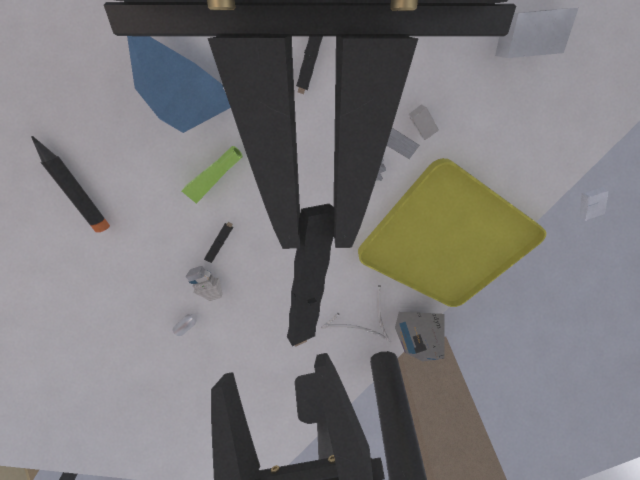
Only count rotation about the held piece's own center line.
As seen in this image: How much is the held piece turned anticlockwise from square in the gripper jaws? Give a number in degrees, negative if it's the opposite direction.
30

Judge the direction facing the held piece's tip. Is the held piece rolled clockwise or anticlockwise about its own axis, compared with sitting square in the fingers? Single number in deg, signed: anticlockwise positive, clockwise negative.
-30
